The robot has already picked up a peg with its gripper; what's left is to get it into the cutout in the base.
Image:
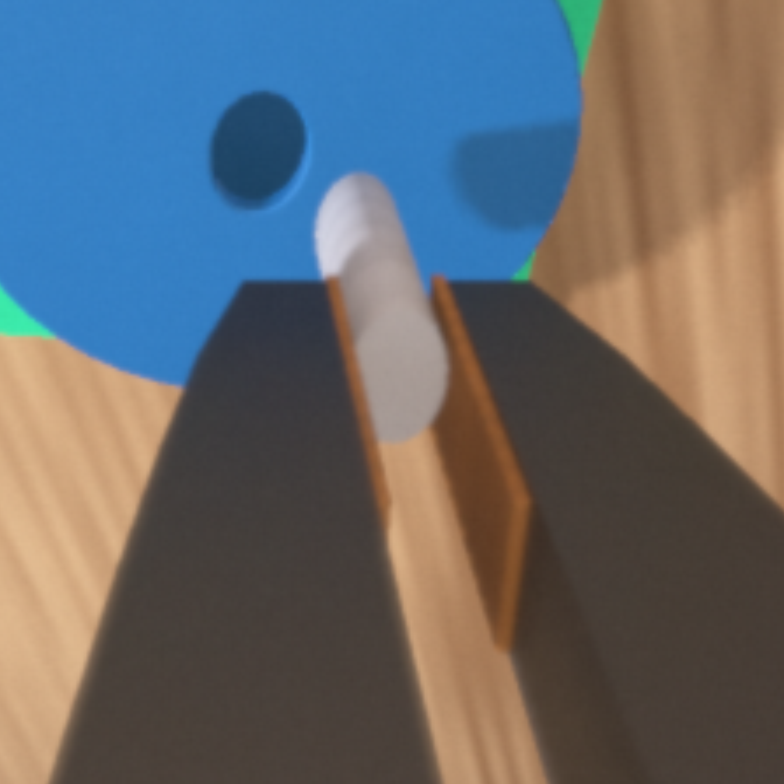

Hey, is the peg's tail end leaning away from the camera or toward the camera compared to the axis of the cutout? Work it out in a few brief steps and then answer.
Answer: Tip at (356, 231)
20 mm back along its center line: (384, 332)
If it were straight, that would be at (383, 375)
The difference has a component of 39.3 px toward the camera
At about 9.82 px/mm, that's 39.3 / 9.82 = 4.0 mm
Its tail end leans asin(4.0 / 20) = 12° that way, so its tip points away from the camera
Answer: Toward
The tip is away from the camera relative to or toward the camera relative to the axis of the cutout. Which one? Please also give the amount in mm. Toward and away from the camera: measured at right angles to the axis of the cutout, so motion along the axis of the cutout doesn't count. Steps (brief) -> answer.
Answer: Tip at (356, 231), cutout at (259, 154)
Gap along the axis ≈ 7.3 mm
Pushed straight in, it lands at (348, 186)
Its miss has a component of 45.8 px away from the camera
Scale that way ≈ 9.16 px/mm
Offset = 45.8 / 9.16 = 5.0 mm
Answer: 5.0 mm away
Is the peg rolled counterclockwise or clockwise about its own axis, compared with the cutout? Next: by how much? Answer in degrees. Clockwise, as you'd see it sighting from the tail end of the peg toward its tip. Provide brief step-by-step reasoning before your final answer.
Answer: Across its tip, its midline runs from (316, 231) to (396, 231)
Matched to the cutout, that would run from (316, 229) to (396, 234)
So it's rolled about 4° counterclockwise
Answer: 4° counterclockwise
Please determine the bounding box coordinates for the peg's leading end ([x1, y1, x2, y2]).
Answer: [315, 173, 397, 287]
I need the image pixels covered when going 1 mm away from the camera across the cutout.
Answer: 9.3
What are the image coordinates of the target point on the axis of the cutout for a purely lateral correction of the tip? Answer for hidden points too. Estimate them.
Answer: (264, 198)
